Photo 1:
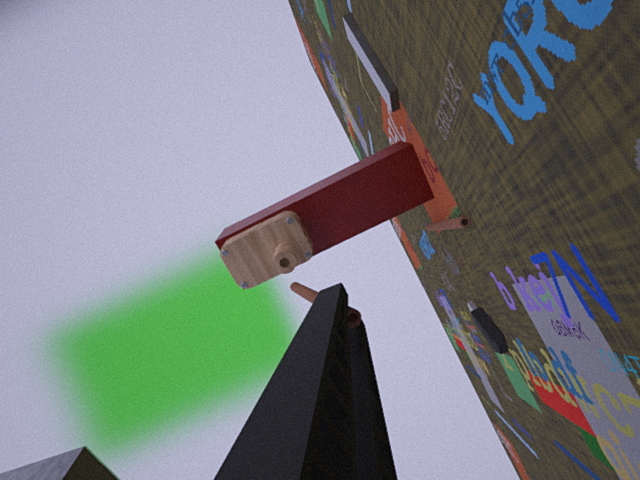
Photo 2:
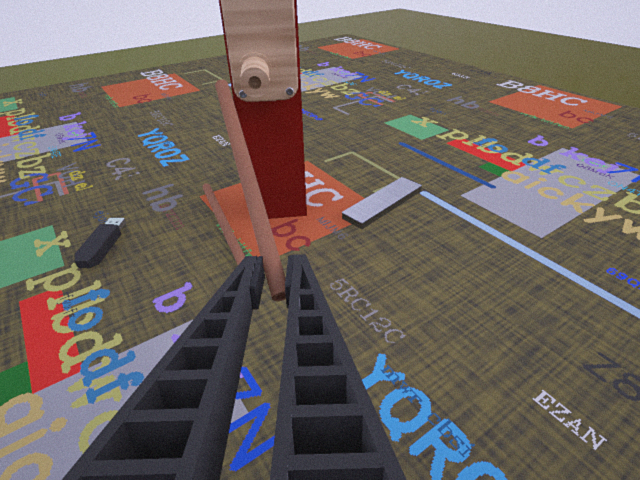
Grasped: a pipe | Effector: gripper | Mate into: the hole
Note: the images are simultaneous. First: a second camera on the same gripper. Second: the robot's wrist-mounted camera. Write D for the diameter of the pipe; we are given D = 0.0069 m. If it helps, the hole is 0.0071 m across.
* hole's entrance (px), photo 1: (284, 262)
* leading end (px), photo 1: (295, 286)
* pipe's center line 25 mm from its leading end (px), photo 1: (301, 290)
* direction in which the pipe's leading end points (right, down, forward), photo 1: [-0.22, 0.02, 0.97]
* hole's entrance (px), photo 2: (254, 82)
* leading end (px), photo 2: (221, 85)
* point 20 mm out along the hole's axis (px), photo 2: (254, 94)
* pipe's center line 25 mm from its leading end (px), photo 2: (230, 114)
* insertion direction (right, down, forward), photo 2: [-0.11, -0.60, 0.79]
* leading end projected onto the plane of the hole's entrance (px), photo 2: (222, 83)
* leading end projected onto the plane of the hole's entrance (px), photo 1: (295, 284)
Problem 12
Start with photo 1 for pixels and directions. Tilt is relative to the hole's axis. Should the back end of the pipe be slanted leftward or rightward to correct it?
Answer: It should be slanted leftward.
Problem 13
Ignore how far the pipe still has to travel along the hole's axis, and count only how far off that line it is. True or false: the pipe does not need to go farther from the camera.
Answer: True
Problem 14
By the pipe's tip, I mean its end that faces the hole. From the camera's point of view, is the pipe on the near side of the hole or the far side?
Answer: The far side.
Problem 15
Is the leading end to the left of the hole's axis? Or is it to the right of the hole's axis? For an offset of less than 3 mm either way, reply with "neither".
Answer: right
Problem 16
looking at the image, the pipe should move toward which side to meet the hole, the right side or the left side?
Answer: the left side
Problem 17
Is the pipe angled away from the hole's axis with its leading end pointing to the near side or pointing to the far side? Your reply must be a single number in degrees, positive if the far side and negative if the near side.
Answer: +19
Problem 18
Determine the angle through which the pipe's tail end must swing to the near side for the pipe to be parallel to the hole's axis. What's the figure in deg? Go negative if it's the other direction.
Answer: -19
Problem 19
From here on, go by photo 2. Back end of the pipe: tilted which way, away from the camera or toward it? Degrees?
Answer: Away from the camera, 15°
